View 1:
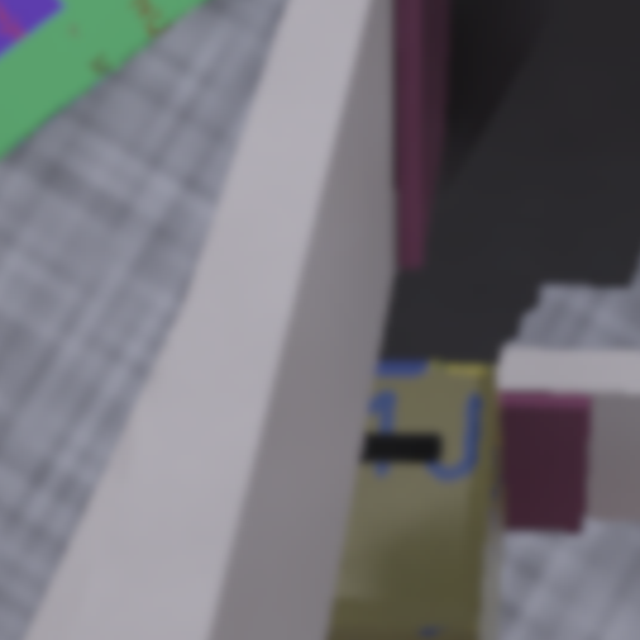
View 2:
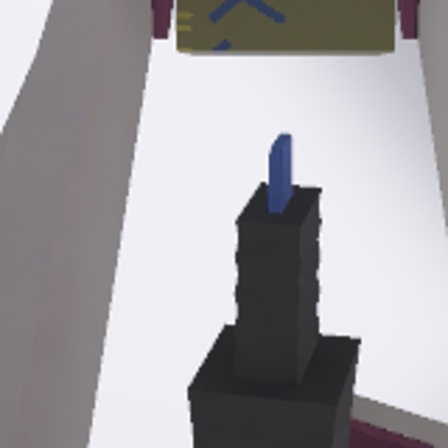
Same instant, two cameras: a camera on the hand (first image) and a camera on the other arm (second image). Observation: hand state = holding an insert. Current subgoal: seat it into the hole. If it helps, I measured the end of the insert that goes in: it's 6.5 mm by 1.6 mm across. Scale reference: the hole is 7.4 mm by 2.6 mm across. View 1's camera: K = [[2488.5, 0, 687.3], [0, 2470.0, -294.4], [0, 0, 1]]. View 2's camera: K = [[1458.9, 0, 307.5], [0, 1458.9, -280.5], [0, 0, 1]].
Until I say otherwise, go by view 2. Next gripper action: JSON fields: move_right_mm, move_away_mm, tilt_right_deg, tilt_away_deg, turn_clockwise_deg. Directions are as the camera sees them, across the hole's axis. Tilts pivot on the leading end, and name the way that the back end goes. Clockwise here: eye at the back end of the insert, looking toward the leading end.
{"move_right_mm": -2.4, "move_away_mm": 0.0, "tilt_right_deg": 1, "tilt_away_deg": 20, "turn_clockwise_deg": 12}
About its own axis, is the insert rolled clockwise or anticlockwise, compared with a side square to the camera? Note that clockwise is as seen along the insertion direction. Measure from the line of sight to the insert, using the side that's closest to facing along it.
anticlockwise
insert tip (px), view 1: (381, 367)
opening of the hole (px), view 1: (395, 447)
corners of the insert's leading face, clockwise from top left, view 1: (346, 358), (414, 360), (417, 376), (348, 375)
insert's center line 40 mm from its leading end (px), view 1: (563, 63)
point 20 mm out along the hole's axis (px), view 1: (382, 312)
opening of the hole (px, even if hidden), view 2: (260, 23)
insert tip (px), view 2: (281, 140)
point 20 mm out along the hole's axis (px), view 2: (260, 167)
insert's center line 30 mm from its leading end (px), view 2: (277, 393)
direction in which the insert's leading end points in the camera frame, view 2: [0.02, -1.00, -0.02]
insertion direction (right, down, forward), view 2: [0.01, -0.93, -0.37]
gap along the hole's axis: 16 mm
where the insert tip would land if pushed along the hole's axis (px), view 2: (281, 23)
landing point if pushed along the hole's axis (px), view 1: (392, 474)
